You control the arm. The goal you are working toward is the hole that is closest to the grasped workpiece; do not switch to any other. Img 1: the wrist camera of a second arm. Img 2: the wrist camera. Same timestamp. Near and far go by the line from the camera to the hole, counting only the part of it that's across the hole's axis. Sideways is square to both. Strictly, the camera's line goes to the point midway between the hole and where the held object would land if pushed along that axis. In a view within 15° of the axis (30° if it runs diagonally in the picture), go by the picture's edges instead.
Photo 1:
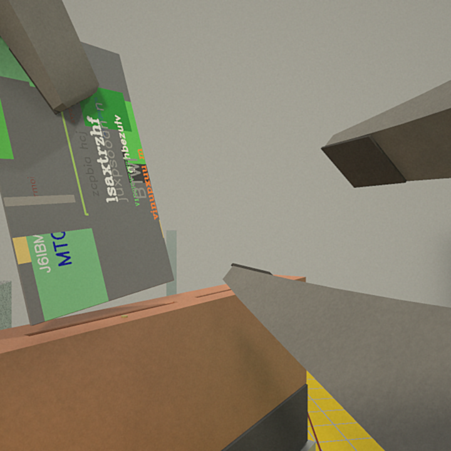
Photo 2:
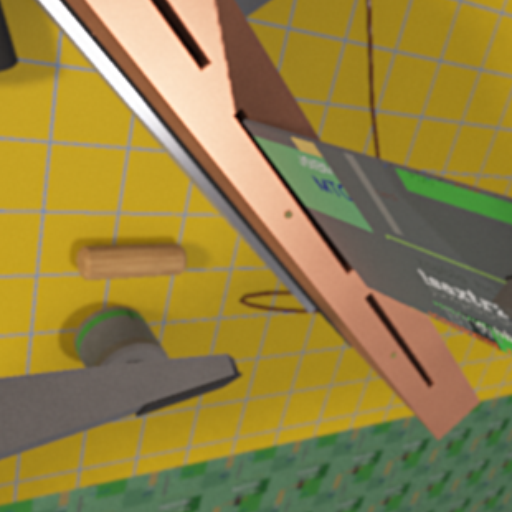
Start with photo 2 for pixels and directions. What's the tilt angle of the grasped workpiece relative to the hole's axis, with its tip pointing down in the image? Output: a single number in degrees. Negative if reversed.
13.6
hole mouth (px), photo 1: (115, 315)
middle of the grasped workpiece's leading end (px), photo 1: (115, 299)
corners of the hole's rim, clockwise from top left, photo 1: (26, 334), (172, 301), (177, 302), (31, 335)
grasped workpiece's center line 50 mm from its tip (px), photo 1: (78, 142)
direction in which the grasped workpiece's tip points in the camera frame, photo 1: [0.24, 0.97, -0.05]
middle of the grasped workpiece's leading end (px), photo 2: (313, 212)
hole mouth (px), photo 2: (302, 202)
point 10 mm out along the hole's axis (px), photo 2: (324, 223)
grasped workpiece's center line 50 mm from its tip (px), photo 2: (484, 281)
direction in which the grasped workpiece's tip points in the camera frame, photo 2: [-0.69, -0.33, 0.64]
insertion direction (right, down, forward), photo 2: [-0.58, -0.55, 0.60]
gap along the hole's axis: 4.9 mm
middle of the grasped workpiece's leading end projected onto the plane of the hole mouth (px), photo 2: (302, 202)
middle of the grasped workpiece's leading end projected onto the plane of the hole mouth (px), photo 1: (115, 315)
